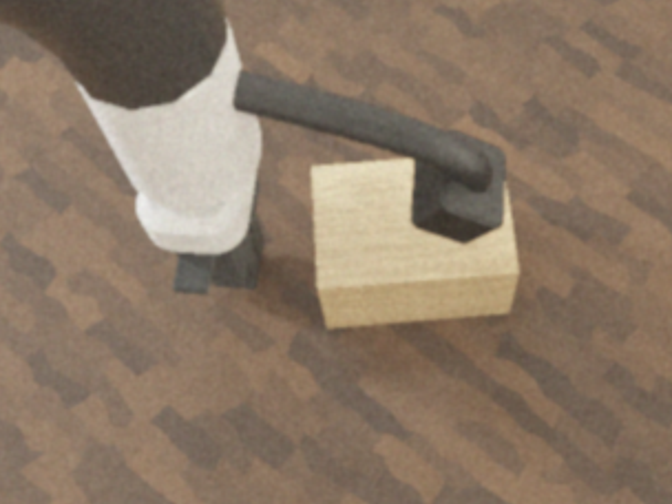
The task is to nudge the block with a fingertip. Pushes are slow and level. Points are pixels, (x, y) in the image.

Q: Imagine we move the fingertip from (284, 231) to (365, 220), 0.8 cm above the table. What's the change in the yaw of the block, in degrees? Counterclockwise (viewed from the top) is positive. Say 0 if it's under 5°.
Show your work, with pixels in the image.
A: In the image, it goes mostly right.
The center of mass is at (412, 241). Projected to the push's height, it's at (412, 255).
The push's line passes above the center of mass.
Pushing right, above the center of mass, turns it clockwise.
Answer: -10
